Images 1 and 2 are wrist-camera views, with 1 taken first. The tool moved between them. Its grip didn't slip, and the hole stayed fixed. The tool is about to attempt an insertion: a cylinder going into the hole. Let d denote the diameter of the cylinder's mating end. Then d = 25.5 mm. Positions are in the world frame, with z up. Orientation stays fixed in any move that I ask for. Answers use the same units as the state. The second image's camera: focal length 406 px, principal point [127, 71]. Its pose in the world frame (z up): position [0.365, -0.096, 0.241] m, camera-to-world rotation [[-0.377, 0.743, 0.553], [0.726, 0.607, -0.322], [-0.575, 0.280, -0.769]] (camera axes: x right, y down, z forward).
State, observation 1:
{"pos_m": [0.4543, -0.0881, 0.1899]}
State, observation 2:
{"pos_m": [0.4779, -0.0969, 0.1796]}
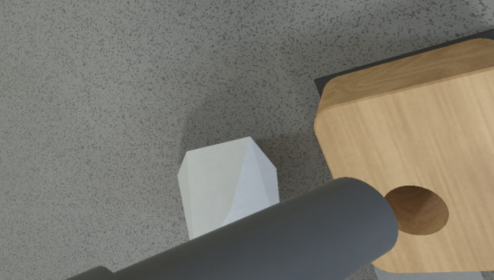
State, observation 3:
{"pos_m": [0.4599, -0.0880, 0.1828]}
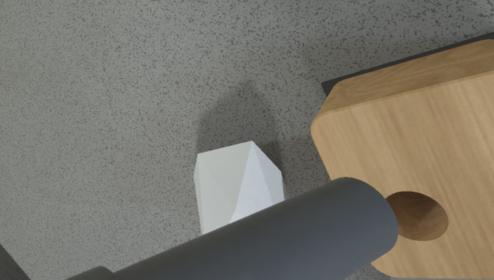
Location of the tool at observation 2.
[0.4779, -0.0969, 0.1796]
